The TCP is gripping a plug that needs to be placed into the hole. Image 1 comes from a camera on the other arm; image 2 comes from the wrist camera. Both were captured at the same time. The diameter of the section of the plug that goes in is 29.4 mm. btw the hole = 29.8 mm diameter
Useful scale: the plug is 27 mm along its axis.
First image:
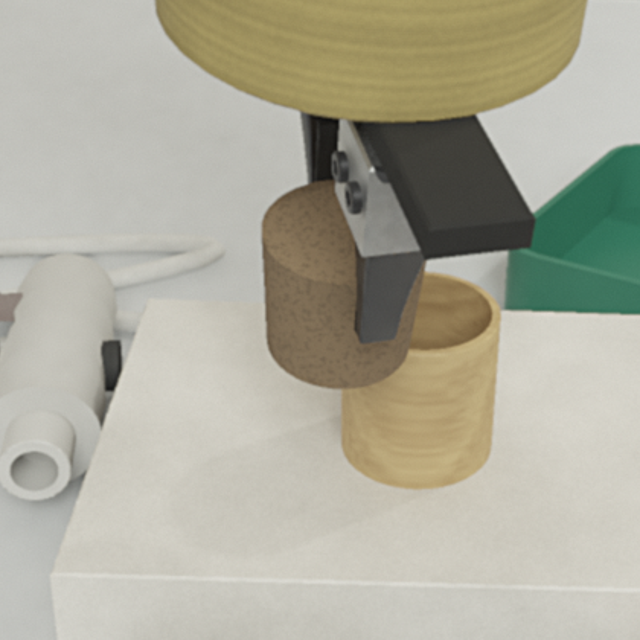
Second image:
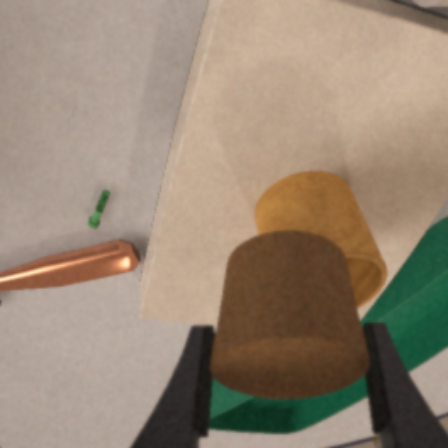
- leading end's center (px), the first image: [338, 338]
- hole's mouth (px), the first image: [422, 310]
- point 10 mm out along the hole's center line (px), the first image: [423, 269]
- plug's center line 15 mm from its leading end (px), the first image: [343, 279]
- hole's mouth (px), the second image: [331, 291]
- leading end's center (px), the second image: [286, 269]
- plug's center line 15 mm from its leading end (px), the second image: [288, 323]
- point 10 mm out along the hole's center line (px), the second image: [341, 319]
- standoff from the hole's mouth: 5.8 mm
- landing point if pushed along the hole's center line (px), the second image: [282, 250]
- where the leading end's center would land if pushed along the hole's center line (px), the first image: [338, 363]
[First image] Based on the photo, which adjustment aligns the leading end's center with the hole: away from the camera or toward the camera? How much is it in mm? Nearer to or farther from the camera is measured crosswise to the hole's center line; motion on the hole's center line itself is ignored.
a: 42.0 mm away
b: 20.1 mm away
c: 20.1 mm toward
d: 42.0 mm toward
b
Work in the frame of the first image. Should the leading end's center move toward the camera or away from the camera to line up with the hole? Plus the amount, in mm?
20.1 mm away
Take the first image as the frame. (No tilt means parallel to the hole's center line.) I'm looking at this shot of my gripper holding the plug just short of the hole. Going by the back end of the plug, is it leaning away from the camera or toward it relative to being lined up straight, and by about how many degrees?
Toward the camera, 9°
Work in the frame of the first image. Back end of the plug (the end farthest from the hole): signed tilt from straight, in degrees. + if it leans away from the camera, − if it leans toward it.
-9°
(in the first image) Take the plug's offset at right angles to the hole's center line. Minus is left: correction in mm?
16.7 mm
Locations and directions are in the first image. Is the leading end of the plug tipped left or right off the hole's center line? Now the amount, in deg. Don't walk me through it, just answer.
3° left
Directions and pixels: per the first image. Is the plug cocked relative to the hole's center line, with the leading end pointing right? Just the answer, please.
no
